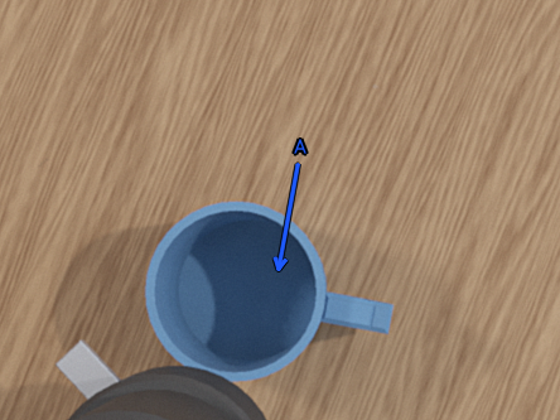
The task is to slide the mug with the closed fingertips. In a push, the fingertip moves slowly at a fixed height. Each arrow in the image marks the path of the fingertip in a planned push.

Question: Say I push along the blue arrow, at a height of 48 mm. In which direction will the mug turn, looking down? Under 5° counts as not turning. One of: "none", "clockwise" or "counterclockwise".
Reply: clockwise
